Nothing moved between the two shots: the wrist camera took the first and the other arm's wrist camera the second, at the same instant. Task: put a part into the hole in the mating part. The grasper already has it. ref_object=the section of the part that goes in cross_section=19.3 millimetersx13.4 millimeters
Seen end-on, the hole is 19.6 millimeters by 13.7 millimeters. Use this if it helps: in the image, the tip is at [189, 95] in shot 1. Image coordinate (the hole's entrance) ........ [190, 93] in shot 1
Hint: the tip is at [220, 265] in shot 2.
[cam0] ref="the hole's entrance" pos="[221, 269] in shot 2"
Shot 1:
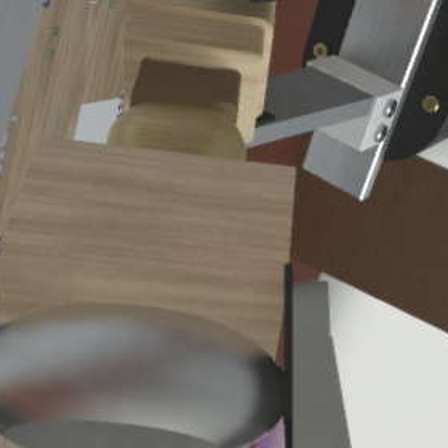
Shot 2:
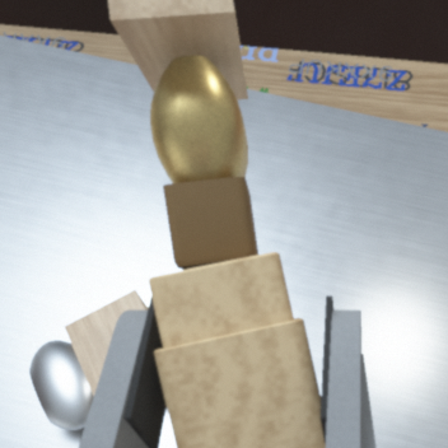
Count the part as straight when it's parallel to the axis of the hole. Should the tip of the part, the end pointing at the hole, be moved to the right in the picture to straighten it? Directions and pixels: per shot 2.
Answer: Yes
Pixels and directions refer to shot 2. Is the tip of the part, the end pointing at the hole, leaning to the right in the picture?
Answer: No
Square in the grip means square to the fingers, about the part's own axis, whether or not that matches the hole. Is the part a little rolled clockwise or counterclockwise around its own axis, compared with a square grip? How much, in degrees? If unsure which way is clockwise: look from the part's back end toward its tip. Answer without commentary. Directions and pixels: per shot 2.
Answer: 8.7° clockwise
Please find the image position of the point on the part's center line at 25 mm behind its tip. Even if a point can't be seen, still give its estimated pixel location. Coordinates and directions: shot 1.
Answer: [175, 163]
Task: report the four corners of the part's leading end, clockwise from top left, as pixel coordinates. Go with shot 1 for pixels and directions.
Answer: [143, 59], [239, 71], [233, 128], [142, 117]
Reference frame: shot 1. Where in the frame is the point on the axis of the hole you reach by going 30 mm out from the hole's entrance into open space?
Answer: [169, 188]
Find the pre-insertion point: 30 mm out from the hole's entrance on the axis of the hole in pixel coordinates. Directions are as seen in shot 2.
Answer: [183, 103]
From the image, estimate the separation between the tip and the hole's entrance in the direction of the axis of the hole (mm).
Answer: 0.7
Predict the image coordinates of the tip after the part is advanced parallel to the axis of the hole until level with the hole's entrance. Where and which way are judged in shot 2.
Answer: [221, 269]
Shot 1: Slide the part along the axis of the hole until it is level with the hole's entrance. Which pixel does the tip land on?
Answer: [190, 93]
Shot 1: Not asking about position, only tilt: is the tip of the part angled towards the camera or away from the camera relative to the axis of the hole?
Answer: away
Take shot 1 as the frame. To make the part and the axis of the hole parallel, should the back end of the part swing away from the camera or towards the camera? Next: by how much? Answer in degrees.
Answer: 4.6° away
